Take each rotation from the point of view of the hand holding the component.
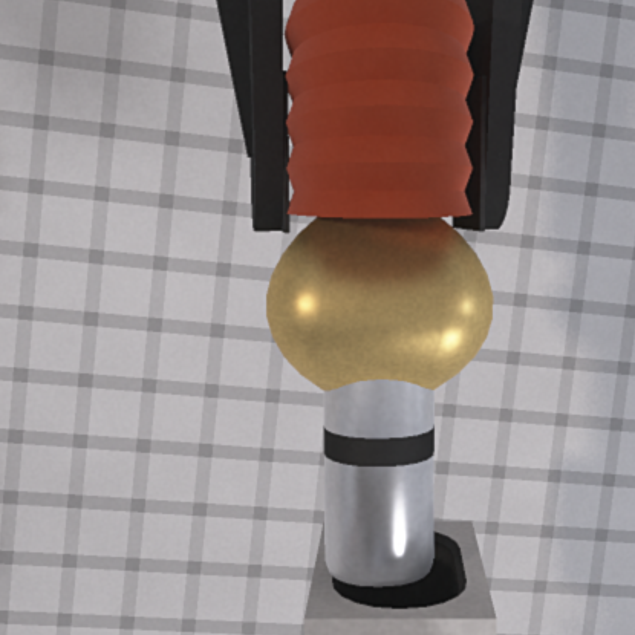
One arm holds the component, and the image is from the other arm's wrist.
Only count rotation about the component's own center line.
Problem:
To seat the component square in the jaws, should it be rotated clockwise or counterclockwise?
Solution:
counterclockwise
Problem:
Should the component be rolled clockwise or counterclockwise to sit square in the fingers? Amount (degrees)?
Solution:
counterclockwise, 8 deg
